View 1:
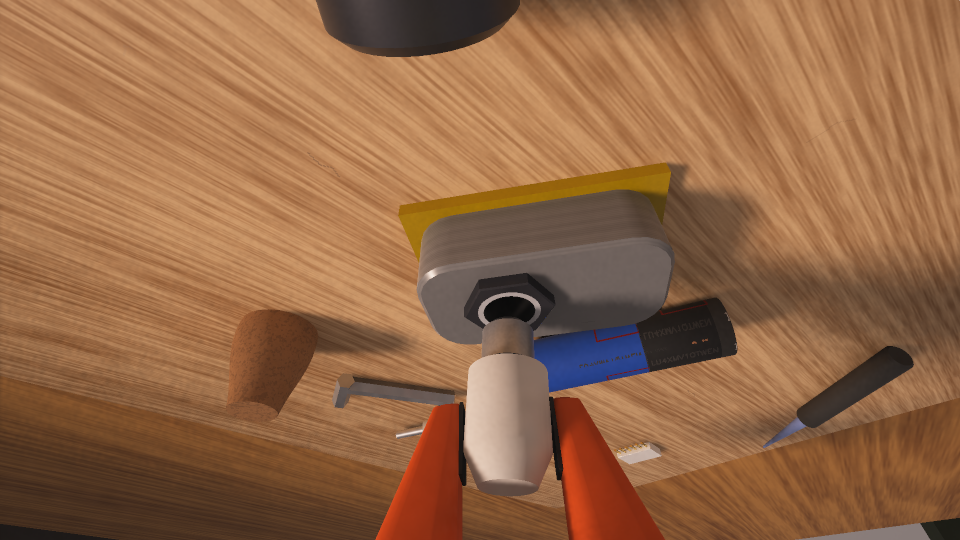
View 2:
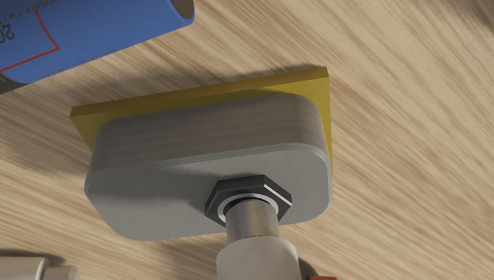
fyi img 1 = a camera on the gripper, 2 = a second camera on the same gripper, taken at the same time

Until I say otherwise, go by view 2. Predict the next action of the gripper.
Swing the grasped round plug's tail end 4 degrees to the left, pivoting on its tip. Shift the grasped round plug 0.5 mm to the left and 3.7 mm further from the camera. Then guide it straight in.
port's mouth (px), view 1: (509, 312)
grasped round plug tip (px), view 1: (507, 326)
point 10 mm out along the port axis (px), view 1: (512, 344)
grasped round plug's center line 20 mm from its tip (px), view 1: (507, 396)
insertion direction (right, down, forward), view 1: [-0.03, -0.74, 0.67]
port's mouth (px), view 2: (247, 211)
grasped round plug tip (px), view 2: (249, 209)
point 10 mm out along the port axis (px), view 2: (249, 243)
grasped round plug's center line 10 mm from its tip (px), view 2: (254, 243)
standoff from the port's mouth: 2.1 mm
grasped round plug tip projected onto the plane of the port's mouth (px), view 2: (249, 203)
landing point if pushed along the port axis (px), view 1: (507, 320)
